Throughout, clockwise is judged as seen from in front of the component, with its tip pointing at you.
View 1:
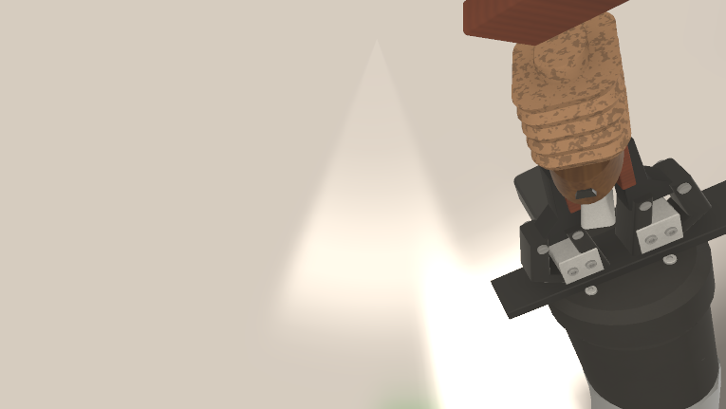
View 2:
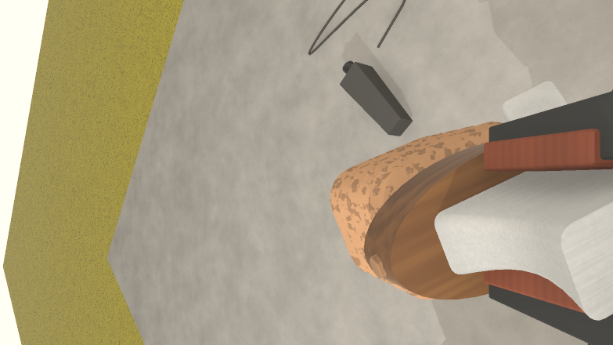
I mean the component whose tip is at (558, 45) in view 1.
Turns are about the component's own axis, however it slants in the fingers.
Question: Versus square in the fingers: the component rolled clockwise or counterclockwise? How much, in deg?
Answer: clockwise, 23 degrees

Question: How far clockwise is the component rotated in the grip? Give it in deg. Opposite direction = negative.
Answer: 23
